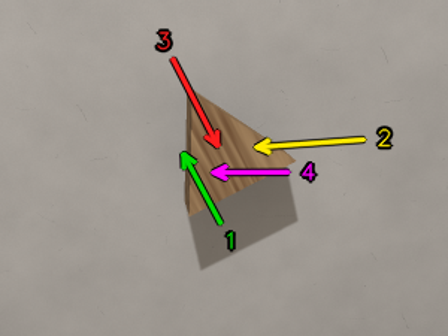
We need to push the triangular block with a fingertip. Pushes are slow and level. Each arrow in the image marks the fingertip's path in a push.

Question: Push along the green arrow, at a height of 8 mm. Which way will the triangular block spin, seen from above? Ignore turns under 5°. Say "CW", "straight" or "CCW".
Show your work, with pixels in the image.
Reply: The push goes from [220, 222] to [183, 154].
In the image, it goes mostly up.
The center of mass is at [222, 151].
The push's line passes left of the center of mass.
Pushing up, left of the center of mass, turns it clockwise.
Answer: CW
